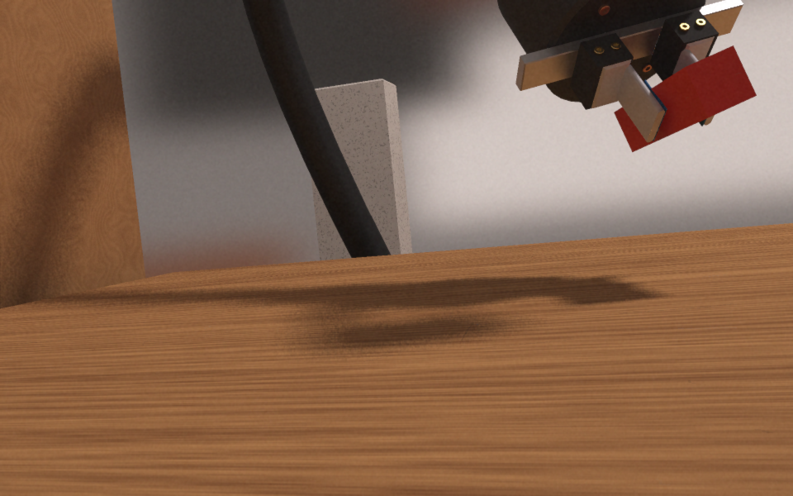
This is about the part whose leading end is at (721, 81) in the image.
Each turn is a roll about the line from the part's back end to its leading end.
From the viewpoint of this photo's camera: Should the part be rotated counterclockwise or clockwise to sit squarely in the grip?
clockwise
